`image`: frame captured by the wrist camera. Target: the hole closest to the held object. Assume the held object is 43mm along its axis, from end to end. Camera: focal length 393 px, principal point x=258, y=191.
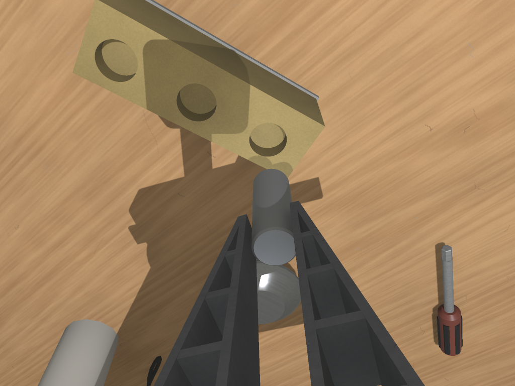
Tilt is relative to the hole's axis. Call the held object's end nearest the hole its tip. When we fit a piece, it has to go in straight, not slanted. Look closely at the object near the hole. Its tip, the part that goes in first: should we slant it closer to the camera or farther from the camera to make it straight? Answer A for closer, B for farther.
A
